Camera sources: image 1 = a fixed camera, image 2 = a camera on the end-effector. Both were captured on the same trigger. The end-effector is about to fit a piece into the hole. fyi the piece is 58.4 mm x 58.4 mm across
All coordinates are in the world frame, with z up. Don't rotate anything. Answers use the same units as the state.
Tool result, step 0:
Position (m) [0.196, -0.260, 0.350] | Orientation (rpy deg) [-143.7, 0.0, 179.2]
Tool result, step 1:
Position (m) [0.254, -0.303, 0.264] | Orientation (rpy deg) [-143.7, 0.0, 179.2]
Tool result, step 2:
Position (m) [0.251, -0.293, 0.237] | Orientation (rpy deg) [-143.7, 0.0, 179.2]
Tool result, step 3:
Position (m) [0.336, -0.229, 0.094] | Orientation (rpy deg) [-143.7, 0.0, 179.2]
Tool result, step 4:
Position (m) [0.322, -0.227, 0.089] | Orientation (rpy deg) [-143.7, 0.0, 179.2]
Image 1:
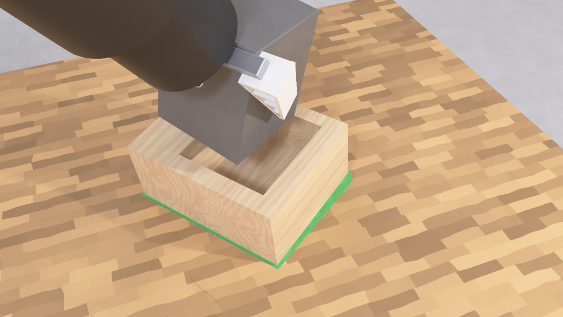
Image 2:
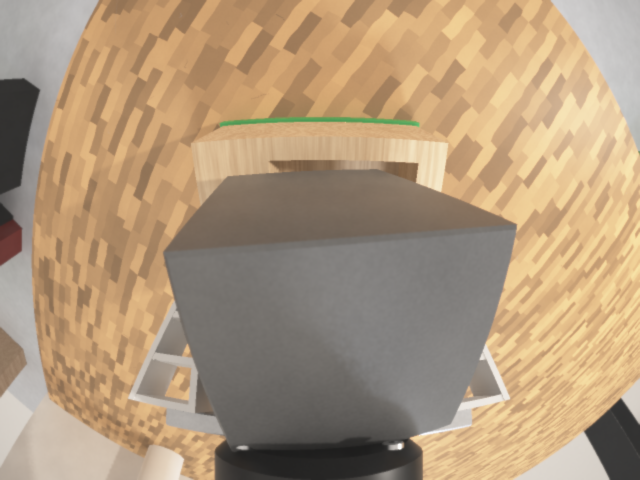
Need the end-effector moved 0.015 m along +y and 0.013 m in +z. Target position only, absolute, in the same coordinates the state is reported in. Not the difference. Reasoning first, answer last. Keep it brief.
Now at [0.322, -0.227, 0.089]
Move by [0.000, 0.015, 0.013]
x: 0.322 + 0.000 = 0.322
y: -0.227 + 0.015 = -0.212
z: 0.089 + 0.013 = 0.102
=> [0.322, -0.212, 0.102]
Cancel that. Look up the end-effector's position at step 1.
[0.254, -0.303, 0.264]
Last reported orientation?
[-143.7, 0.0, 179.2]
